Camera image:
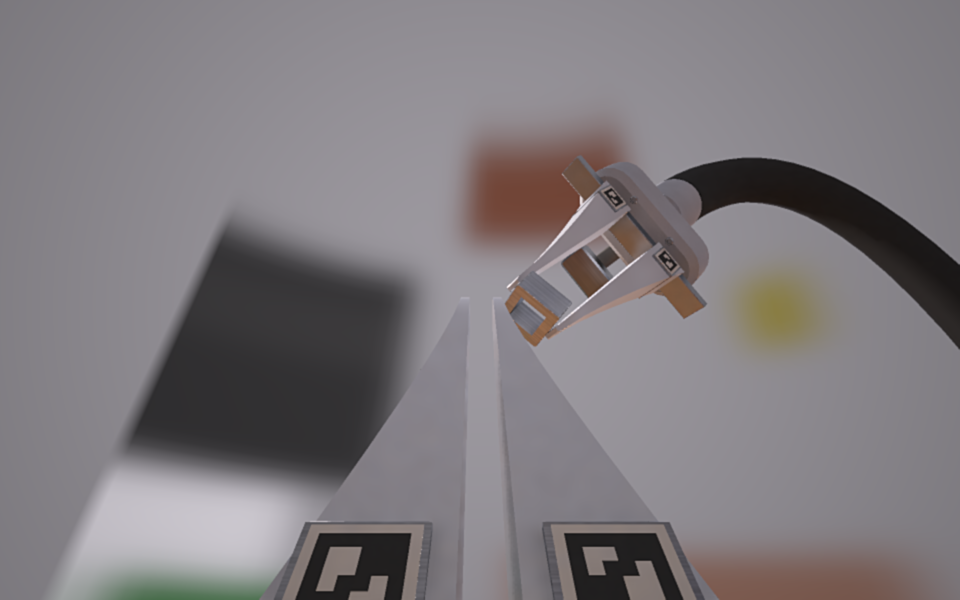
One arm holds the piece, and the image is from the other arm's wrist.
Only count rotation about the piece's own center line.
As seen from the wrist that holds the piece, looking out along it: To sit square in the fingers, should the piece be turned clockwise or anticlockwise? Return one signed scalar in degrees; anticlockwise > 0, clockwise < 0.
+10.0
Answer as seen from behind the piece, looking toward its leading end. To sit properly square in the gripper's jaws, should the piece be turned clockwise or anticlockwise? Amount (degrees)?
anticlockwise, 10.0°
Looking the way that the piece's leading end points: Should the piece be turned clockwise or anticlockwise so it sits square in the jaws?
anticlockwise
